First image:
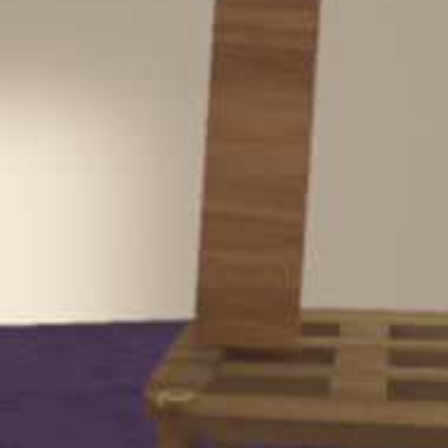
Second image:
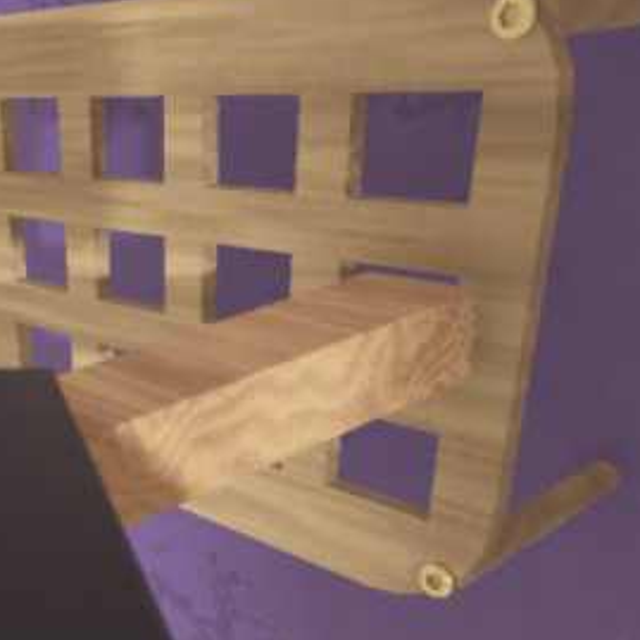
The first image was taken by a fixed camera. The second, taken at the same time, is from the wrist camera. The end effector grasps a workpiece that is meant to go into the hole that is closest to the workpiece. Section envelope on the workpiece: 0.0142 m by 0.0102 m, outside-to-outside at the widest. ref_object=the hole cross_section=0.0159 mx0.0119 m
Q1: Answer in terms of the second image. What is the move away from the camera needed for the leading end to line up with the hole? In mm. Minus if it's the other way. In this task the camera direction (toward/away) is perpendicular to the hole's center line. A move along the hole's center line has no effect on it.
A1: 4.4

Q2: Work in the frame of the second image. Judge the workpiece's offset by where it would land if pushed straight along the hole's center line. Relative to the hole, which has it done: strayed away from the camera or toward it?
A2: toward

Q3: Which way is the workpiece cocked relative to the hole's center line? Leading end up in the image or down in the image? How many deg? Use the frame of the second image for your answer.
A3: 0°

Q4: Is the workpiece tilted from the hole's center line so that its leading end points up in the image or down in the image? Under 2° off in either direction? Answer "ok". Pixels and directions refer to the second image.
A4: ok

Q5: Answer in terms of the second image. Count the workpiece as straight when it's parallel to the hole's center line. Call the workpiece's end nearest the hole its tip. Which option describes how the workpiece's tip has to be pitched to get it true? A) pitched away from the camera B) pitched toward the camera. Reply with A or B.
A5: A

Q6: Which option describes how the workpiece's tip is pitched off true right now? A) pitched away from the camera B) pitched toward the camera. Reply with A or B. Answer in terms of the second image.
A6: B

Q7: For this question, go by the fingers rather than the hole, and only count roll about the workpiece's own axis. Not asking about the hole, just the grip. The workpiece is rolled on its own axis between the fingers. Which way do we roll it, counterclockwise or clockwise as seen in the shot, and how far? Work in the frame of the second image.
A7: Clockwise, 8°
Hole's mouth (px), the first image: (279, 354)
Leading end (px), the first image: (246, 342)
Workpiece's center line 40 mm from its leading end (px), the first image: (264, 63)
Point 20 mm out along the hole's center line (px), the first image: (279, 215)
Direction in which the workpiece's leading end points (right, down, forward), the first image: [-0.06, 1.00, 0.06]
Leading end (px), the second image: (419, 322)
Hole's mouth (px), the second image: (392, 317)
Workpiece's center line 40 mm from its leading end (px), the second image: (161, 421)
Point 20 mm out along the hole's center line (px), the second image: (285, 356)
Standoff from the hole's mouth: 1.7 mm
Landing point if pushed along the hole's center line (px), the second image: (427, 319)
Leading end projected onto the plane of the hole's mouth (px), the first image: (246, 354)
